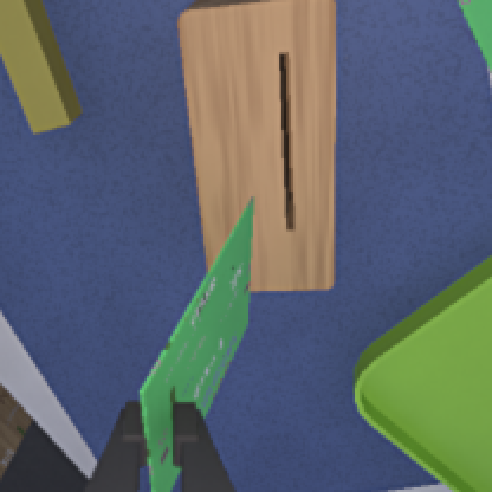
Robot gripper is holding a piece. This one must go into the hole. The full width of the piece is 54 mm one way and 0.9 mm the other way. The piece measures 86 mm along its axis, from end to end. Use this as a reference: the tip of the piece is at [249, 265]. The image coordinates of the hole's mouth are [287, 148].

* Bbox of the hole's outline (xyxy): [278, 52, 294, 230]
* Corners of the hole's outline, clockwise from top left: [278, 53], [288, 52], [294, 230], [286, 230]
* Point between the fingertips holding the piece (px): [160, 415]
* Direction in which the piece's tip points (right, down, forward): [0.36, -0.66, 0.66]
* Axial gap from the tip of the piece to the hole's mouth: 8.7 mm
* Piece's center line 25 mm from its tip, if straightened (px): [242, 304]
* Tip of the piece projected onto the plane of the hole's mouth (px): [252, 254]
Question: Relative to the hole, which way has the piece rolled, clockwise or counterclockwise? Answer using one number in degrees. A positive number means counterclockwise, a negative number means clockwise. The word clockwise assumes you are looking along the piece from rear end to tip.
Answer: -8
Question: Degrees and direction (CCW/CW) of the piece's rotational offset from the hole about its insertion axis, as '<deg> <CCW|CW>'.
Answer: 8 CW
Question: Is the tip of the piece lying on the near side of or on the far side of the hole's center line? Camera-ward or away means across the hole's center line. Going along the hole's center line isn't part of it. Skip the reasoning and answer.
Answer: Far side
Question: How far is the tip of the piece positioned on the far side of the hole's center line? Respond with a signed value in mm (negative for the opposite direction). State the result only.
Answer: 38.5
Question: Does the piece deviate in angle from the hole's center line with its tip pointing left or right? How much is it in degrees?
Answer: Right, 11°
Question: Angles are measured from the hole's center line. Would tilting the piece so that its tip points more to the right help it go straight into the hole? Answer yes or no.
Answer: no
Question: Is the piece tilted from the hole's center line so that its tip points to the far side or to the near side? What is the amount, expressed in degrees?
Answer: Near side, 10°
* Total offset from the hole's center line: 38.9 mm
